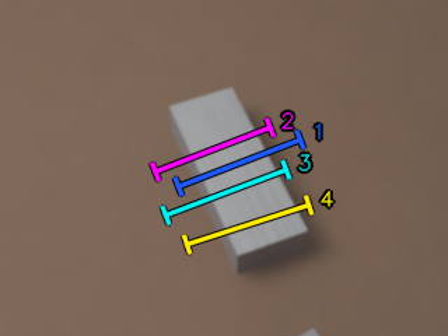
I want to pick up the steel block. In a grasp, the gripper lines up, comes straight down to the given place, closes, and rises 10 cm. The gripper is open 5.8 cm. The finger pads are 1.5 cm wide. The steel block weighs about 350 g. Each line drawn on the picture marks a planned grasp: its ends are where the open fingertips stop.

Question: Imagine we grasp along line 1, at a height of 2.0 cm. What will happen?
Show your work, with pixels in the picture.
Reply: Open fingertips: (178, 186) and (300, 139)
Way in: clear.
Between the pads: nothing. They close 0.3 cm short of it.
Answer: The fingers miss it, and close on air.
